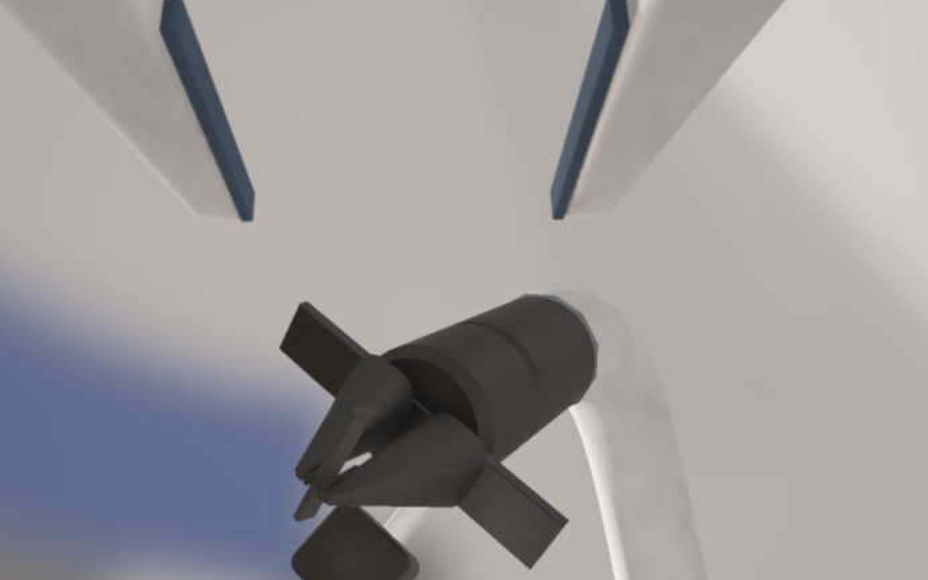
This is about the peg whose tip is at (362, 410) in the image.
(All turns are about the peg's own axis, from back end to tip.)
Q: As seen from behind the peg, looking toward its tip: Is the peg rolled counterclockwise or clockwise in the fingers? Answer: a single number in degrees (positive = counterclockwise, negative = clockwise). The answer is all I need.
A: +13
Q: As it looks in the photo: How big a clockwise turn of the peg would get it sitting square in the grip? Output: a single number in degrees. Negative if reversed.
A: -13
